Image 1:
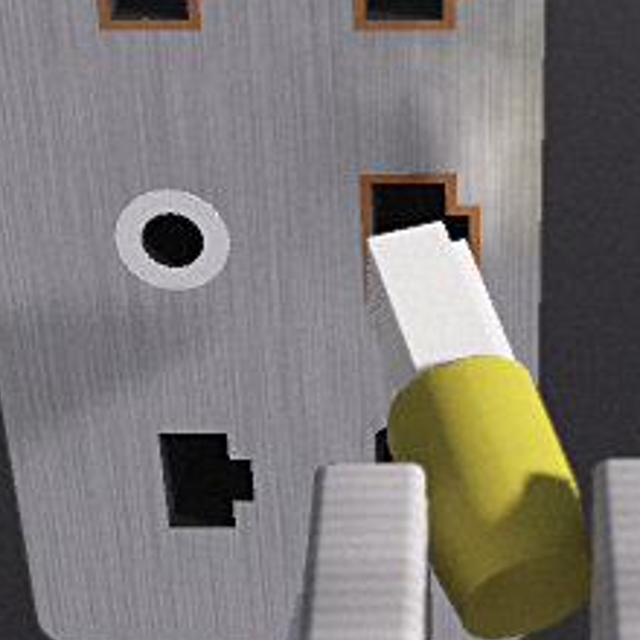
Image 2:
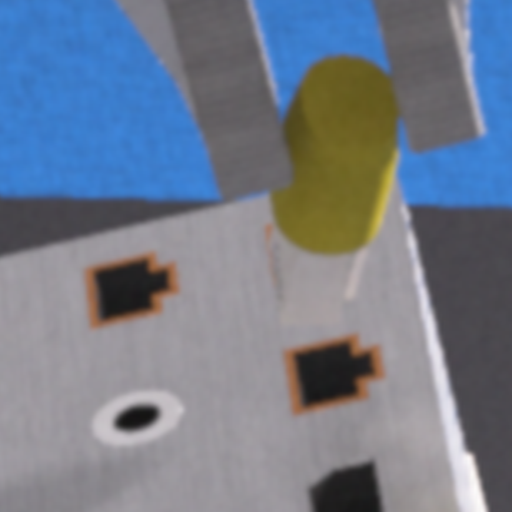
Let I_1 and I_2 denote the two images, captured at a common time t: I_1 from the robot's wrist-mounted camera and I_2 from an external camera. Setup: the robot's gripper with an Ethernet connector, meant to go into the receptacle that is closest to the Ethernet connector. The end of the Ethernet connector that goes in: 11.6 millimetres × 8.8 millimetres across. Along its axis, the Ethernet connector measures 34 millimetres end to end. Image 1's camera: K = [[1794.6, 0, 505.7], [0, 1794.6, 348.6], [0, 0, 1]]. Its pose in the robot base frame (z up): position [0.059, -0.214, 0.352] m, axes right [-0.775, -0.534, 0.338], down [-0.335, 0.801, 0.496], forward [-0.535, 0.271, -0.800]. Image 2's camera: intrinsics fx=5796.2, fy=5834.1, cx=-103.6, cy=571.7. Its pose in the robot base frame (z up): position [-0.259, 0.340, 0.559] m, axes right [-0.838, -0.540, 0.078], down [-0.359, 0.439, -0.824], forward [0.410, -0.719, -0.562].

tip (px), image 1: (403, 269)
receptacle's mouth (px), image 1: (409, 240)
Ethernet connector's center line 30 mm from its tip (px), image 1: (514, 558)
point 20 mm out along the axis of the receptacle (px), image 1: (401, 352)
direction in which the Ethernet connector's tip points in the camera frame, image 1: [-0.32, -0.78, 0.53]
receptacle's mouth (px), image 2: (325, 374)
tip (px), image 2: (302, 283)
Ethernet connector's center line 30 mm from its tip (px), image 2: (345, 121)
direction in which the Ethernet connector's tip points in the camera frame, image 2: [-0.10, 0.54, 0.83]
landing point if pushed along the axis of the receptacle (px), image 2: (322, 361)
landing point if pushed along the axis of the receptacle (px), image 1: (407, 213)
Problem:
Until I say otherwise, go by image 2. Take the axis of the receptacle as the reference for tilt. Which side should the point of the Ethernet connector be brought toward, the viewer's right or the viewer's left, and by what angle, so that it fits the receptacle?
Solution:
The viewer's right, 17°
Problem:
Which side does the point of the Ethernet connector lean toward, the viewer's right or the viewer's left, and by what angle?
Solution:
The viewer's left, 17°
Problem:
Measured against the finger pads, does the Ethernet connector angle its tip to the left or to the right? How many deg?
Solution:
left, 18°
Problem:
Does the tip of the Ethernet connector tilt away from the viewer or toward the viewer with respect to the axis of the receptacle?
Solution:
away
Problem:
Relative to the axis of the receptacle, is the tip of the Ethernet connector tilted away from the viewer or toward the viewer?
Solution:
away
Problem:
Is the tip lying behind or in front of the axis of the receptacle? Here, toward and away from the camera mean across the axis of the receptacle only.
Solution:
behind
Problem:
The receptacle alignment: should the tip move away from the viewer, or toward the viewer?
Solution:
toward
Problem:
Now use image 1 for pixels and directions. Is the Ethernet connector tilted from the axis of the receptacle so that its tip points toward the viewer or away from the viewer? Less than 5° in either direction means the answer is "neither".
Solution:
toward
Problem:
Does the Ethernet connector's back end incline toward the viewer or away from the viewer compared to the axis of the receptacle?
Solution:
away
